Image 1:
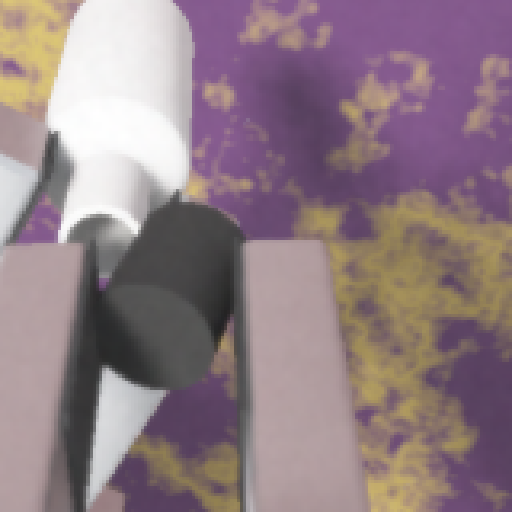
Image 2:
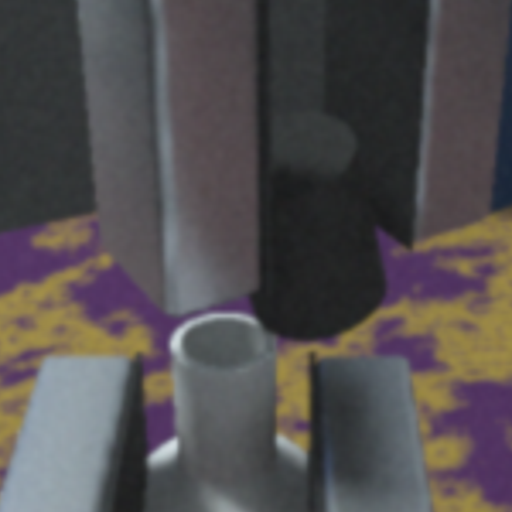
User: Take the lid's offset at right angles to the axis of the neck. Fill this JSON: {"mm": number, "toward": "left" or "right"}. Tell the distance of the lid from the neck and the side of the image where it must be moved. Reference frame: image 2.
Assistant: {"mm": 12, "toward": "left"}
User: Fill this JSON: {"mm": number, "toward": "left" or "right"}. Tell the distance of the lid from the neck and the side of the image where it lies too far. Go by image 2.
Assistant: {"mm": 12, "toward": "right"}
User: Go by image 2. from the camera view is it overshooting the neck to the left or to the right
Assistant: to the right
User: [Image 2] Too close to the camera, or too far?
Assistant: Too far.
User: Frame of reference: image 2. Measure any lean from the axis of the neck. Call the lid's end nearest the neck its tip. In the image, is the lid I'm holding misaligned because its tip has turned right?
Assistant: Yes
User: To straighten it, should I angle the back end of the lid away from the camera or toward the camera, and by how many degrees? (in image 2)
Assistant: Away from the camera, 8.0 degrees
